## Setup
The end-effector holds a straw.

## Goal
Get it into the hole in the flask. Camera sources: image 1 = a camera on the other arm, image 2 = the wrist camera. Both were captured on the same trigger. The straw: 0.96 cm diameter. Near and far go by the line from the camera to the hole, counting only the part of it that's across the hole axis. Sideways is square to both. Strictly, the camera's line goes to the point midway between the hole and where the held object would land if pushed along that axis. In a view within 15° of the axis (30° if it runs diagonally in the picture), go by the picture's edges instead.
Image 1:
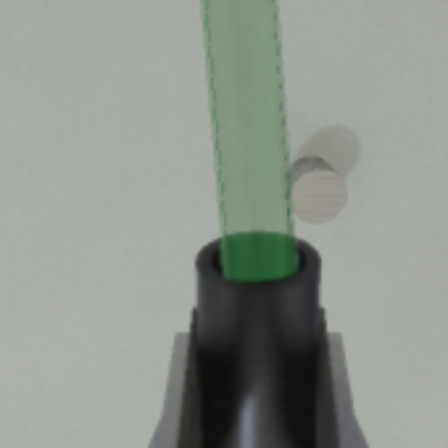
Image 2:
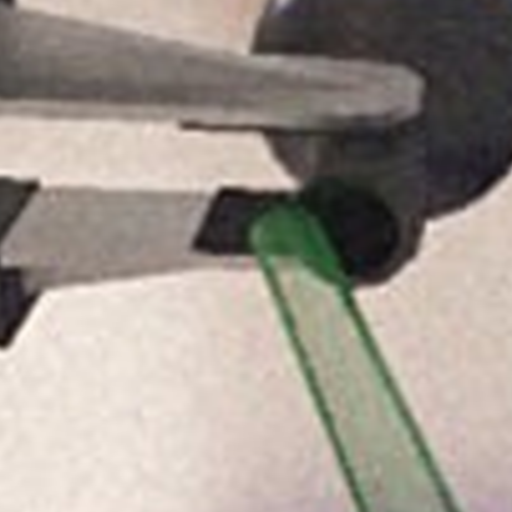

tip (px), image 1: (261, 271)
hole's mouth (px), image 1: (258, 260)
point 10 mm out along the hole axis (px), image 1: (258, 194)
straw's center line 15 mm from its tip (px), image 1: (251, 156)
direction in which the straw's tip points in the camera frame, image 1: [0.07, 0.98, 0.16]
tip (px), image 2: (287, 241)
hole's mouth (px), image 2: (351, 232)
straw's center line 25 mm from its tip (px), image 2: (318, 312)
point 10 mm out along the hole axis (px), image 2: (341, 265)
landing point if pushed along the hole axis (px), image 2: (290, 232)
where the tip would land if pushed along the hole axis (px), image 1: (261, 290)
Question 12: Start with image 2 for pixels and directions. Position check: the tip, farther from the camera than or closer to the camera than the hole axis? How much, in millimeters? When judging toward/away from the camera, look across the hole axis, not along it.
2.9 mm farther
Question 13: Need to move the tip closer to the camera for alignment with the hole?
yes
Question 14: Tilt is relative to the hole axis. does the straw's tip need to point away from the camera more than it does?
no
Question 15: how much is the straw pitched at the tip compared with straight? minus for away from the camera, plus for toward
-10.3°
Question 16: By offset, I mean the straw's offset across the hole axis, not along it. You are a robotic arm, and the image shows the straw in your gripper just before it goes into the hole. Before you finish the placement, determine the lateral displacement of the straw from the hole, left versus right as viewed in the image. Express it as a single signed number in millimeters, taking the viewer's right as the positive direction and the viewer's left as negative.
-7.6 mm
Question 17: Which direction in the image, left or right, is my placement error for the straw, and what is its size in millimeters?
Left, 7.6 mm
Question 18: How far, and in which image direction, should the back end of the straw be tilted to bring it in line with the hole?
15.2° to the left
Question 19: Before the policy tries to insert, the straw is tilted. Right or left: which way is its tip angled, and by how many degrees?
Left, 15.2 degrees
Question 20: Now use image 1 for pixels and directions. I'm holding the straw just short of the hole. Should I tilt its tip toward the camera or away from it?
Away from the camera.
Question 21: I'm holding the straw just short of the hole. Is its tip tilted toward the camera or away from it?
Toward the camera.
